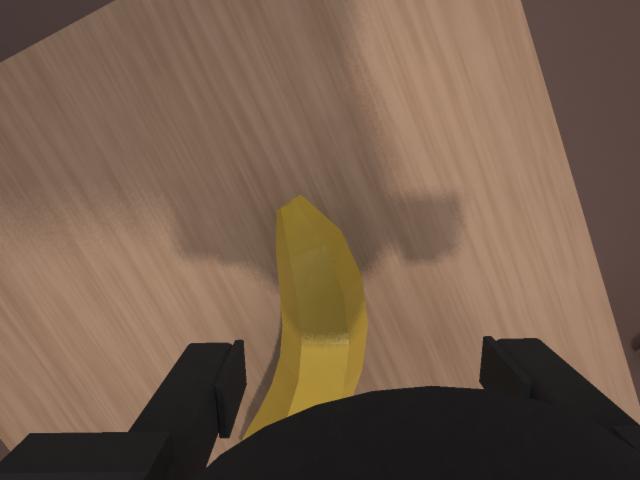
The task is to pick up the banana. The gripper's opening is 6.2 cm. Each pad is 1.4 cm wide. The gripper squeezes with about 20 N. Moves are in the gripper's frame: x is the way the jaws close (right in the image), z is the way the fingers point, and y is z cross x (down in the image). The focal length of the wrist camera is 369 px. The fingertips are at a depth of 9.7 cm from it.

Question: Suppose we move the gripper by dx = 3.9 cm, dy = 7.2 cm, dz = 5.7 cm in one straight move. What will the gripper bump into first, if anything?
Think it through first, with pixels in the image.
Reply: Path of the gripper's tip: [362, 360] to [432, 431]
Height above the table: 6.4 cm to 0.7 cm
After 6.1 cm, a finger hits the banana at [327, 399].
Answer: The banana
